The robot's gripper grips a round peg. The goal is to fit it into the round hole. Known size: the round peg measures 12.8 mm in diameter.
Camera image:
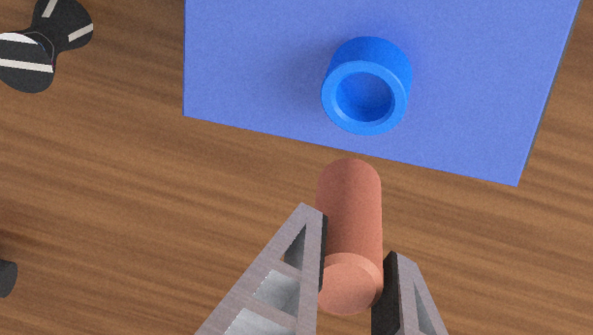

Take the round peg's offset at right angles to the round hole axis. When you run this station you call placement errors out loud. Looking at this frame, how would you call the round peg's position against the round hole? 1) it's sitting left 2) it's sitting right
2
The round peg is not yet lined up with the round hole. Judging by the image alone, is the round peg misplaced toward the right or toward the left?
Toward the right
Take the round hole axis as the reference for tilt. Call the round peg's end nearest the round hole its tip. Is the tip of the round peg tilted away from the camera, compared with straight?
Yes
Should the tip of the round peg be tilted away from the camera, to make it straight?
No
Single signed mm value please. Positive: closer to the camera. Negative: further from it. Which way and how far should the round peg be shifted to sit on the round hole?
-8.8
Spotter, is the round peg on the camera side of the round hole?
Yes
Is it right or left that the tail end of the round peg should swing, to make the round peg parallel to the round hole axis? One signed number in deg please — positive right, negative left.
-6
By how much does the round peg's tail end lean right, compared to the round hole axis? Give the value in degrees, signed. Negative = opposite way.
6
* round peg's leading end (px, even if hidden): [349, 183]
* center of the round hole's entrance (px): [362, 100]
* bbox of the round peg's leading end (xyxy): [323, 160, 374, 204]
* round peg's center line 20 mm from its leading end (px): [346, 238]
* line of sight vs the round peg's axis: 30 degrees
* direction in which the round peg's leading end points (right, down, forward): [0.00, -0.47, 0.88]
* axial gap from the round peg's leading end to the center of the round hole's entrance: 44.4 mm
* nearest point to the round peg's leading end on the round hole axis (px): [330, 211]
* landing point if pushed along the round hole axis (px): [379, 73]
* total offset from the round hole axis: 9.0 mm
